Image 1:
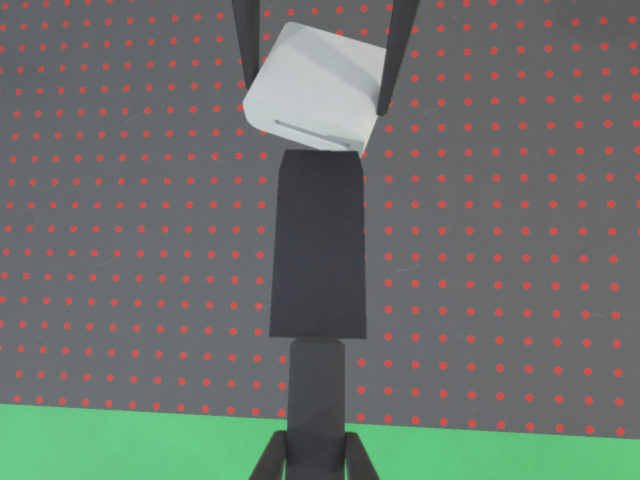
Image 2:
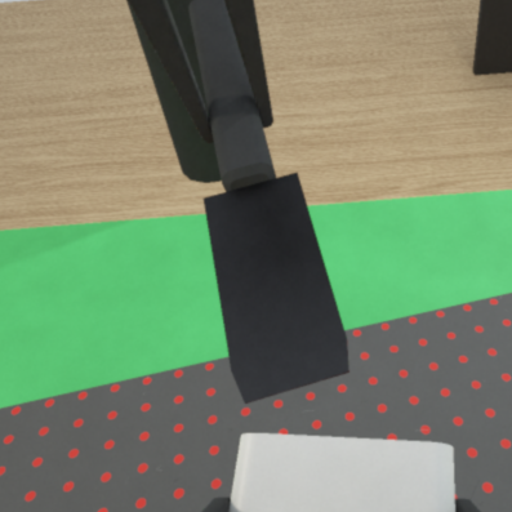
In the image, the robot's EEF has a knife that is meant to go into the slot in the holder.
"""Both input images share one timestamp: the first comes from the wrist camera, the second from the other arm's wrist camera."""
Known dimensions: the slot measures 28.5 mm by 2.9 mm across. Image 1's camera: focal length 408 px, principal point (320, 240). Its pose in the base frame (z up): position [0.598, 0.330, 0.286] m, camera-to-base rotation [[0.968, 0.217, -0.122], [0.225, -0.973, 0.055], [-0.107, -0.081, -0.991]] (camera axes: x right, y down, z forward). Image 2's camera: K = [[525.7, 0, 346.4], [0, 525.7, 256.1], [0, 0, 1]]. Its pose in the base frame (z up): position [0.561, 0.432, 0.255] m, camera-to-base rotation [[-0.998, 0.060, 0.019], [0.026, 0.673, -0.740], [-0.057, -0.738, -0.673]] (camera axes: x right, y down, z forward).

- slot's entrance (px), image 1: (311, 134)
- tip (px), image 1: (321, 150)
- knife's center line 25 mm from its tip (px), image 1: (320, 221)
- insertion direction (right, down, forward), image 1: [0.35, -0.87, 0.34]
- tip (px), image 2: (297, 387)
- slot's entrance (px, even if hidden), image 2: (332, 445)
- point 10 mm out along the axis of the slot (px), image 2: (335, 400)
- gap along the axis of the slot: 10.2 mm
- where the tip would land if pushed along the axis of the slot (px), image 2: (291, 435)
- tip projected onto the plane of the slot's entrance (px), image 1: (332, 126)

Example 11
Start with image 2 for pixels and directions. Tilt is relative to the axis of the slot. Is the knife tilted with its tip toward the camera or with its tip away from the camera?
It's tilted 5° with its tip toward the camera.

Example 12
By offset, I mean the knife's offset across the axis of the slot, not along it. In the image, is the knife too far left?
Yes

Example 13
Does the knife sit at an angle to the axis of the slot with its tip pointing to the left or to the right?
right

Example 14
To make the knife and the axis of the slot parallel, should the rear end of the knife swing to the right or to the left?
right

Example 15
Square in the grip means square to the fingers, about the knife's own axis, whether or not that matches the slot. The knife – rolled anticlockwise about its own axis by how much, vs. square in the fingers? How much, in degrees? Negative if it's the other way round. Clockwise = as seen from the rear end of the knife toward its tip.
0

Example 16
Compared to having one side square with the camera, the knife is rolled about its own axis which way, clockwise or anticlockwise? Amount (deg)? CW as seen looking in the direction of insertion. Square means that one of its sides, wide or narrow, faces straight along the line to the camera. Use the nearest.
6 degrees clockwise

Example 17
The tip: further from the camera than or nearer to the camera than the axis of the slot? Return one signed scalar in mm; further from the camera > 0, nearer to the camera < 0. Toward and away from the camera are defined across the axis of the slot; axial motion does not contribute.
-7.1

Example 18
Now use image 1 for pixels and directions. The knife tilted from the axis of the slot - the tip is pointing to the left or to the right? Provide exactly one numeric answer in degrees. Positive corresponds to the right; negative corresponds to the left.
-19
